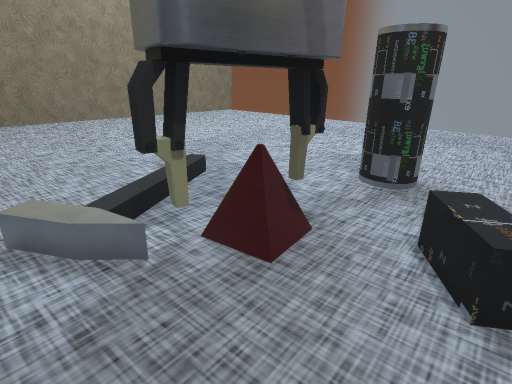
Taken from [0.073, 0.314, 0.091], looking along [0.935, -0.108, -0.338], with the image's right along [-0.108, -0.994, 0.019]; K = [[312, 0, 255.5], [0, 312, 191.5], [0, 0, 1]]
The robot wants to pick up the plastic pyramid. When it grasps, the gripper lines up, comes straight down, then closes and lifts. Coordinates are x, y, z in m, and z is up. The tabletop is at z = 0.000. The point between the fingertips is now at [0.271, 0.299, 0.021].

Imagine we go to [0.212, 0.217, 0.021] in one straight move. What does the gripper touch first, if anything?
Nothing
